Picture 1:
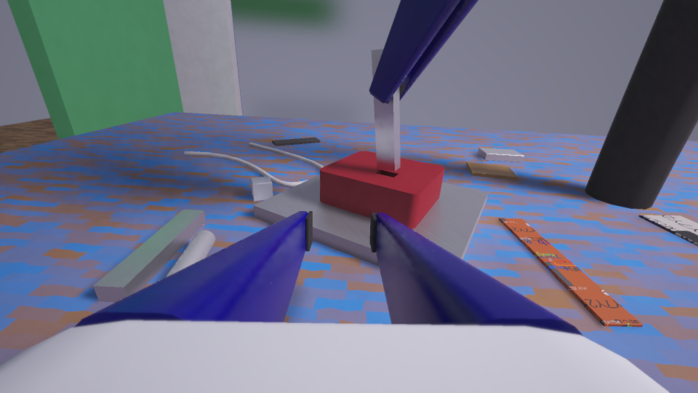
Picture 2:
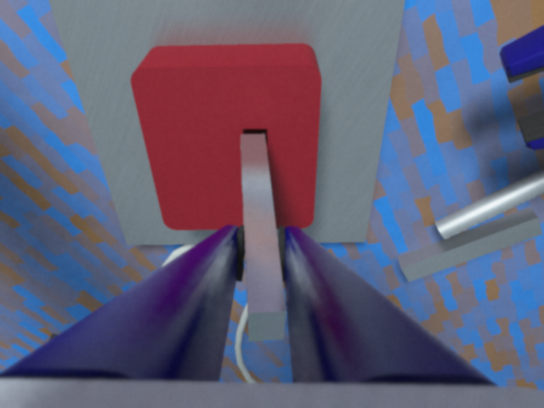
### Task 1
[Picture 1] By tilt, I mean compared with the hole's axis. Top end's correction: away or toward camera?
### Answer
away

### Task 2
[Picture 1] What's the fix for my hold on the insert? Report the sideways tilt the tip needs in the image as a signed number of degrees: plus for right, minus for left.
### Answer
-7°

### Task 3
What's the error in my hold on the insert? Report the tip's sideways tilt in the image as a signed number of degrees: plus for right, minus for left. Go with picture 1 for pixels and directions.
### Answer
7°

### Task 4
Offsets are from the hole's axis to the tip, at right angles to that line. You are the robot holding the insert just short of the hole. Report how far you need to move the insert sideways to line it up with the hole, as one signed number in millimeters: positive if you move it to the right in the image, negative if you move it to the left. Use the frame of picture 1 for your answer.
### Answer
-1 mm

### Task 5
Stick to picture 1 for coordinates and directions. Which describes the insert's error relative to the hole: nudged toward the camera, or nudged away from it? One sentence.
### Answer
It's nudged away from the camera.

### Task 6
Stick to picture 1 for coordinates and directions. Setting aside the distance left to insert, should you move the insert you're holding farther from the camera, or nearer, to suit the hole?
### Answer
Nearer

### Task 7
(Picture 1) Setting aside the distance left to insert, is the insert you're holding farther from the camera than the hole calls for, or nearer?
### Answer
Farther
